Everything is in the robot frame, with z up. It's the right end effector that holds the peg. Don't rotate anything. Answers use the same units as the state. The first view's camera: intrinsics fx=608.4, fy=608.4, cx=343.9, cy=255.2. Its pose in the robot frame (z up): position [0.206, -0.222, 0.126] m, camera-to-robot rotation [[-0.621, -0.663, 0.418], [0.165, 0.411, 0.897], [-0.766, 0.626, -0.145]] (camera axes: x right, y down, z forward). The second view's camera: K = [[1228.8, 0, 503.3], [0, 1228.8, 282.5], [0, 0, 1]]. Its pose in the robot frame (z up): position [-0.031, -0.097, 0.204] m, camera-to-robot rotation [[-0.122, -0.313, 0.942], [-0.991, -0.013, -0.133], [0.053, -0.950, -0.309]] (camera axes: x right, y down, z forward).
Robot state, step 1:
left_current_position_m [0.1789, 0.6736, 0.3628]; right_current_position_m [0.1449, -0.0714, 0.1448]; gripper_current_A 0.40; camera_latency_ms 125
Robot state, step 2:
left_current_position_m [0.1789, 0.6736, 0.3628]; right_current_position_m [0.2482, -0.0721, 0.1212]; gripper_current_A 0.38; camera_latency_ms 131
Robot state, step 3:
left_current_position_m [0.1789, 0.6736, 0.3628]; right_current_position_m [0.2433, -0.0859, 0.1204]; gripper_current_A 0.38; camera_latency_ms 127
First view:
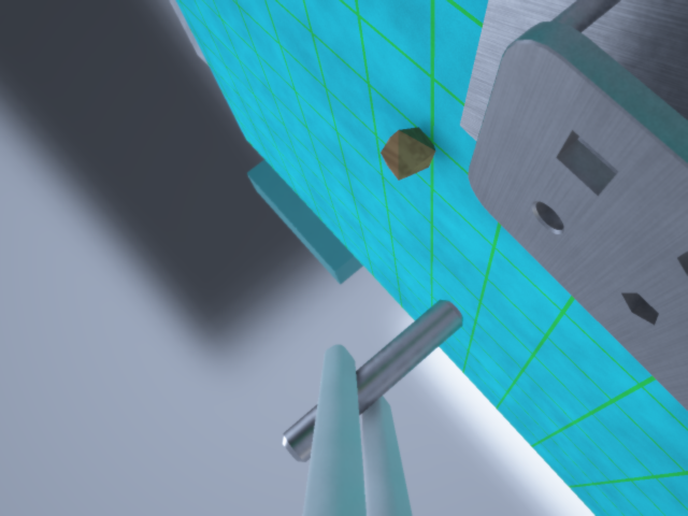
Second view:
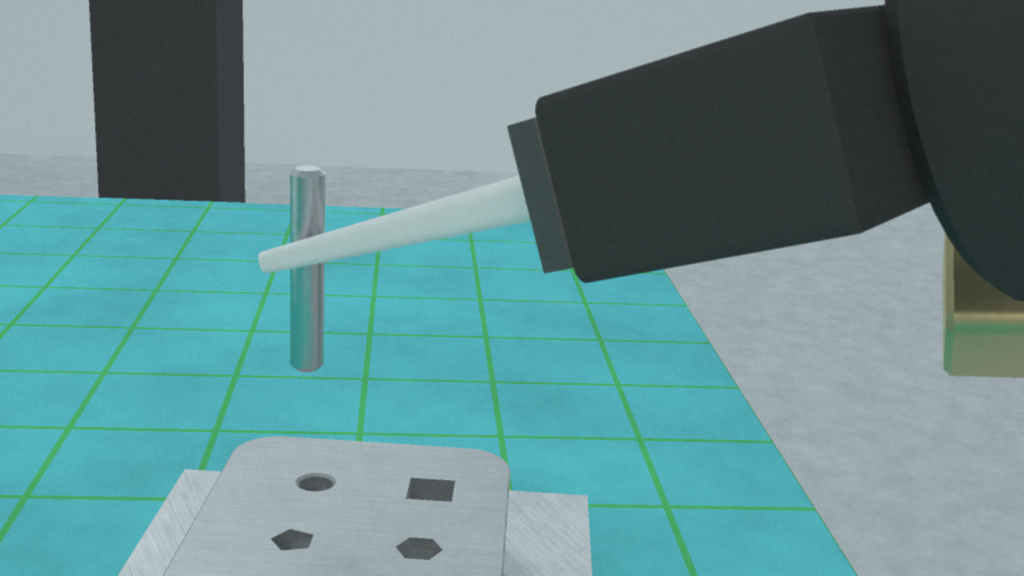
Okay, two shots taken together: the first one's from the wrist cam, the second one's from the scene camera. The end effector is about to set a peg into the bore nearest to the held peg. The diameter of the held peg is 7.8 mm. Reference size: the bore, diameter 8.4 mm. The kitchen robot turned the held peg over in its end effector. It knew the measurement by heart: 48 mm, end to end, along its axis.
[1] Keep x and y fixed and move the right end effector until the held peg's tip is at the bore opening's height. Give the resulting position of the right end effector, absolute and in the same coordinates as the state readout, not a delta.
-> [0.2433, -0.0859, 0.0899]
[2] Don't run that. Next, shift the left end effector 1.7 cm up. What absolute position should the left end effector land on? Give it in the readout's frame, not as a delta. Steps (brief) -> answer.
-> Now at [0.1789, 0.6736, 0.3628]
Move by [0.0000, 0.0000, 0.0170]
x: 0.1789 + 0.0000 = 0.1789
y: 0.6736 + 0.0000 = 0.6736
z: 0.3628 + 0.0170 = 0.3798
=> [0.1789, 0.6736, 0.3798]
